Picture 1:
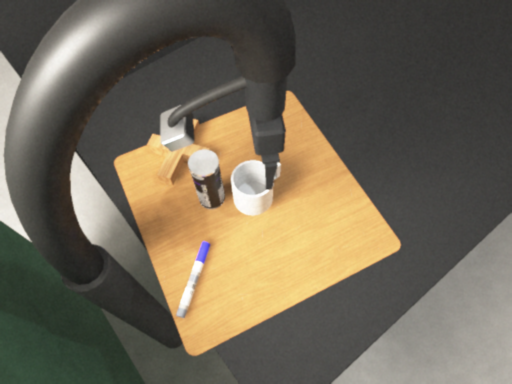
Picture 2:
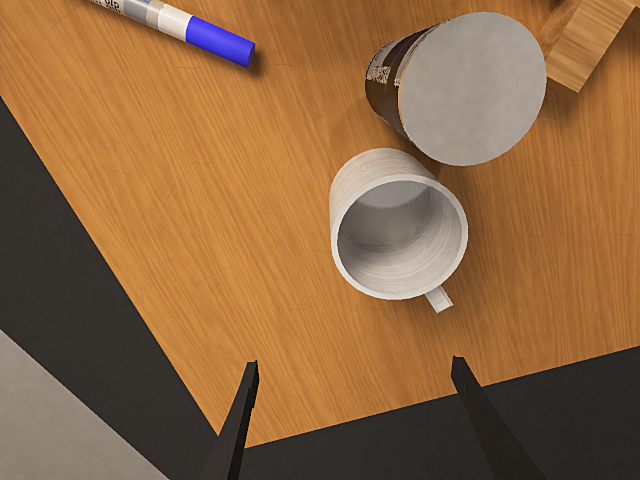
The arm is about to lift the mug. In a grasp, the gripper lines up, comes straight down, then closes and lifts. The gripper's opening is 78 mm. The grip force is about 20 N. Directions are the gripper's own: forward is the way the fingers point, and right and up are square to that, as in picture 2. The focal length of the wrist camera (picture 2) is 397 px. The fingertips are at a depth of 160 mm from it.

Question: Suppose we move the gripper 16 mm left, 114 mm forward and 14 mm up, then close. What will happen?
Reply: It's held firmly, and lifts cleanly.
